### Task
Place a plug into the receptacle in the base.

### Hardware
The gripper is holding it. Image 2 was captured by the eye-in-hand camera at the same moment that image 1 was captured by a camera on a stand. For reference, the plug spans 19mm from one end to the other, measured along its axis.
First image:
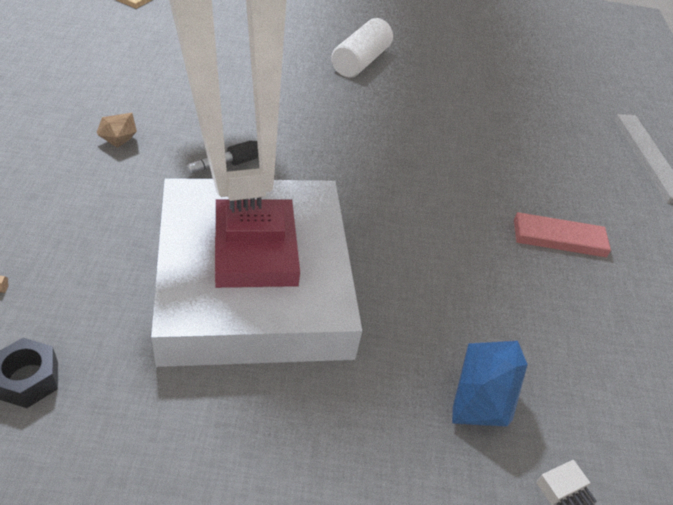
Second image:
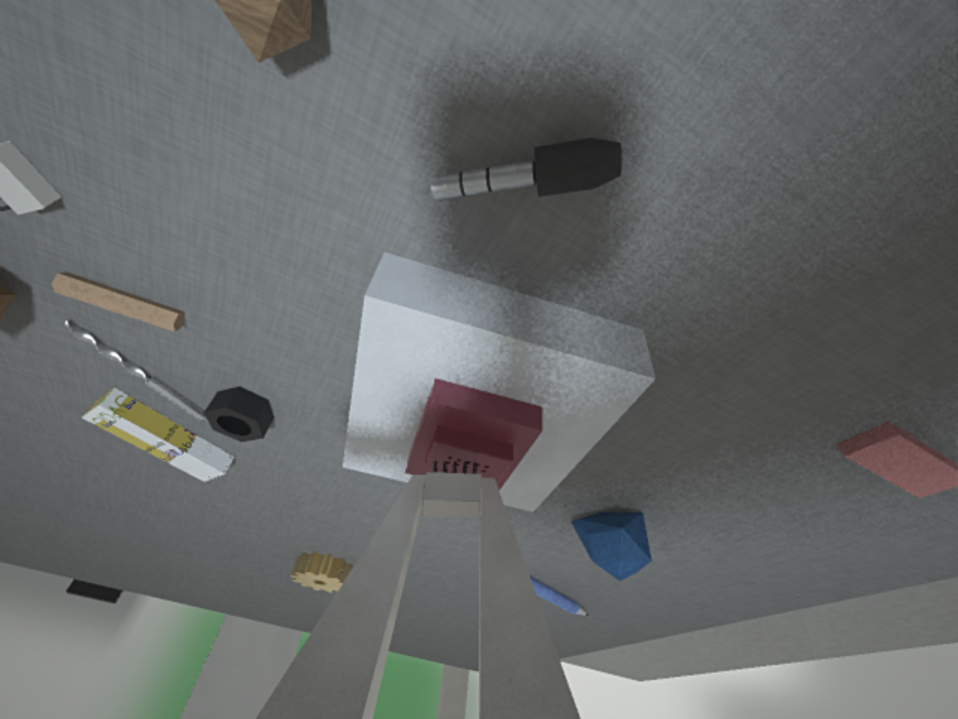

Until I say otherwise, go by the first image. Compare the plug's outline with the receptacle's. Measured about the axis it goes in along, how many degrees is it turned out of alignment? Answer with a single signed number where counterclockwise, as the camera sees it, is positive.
+16 degrees
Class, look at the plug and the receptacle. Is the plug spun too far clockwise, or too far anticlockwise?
anticlockwise
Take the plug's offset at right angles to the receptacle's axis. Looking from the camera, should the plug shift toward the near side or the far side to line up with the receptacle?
Near side
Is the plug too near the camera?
No
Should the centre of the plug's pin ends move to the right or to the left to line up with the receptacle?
Right
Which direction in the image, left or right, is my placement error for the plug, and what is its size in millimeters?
Left, 5.0 mm
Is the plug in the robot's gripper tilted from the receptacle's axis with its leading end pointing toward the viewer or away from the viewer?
Toward
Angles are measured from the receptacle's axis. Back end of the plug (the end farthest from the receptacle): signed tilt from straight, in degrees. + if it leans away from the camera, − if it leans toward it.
16°
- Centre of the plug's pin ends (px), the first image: [245, 208]
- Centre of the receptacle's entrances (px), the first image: [255, 217]
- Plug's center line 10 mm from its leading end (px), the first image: [245, 190]
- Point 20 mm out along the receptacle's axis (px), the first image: [256, 187]
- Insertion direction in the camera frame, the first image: [-0.12, 0.68, 0.72]
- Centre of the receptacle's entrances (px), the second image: [467, 464]
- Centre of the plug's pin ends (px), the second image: [455, 466]
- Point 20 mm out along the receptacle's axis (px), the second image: [460, 516]
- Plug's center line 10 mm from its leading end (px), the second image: [453, 487]
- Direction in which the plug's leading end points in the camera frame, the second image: [0.03, -0.50, 0.87]
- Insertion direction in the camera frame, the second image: [0.11, -0.72, 0.69]
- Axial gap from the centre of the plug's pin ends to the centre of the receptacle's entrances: 3.5 mm
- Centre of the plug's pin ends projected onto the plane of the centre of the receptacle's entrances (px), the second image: [456, 457]
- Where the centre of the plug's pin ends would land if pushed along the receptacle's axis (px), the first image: [245, 213]
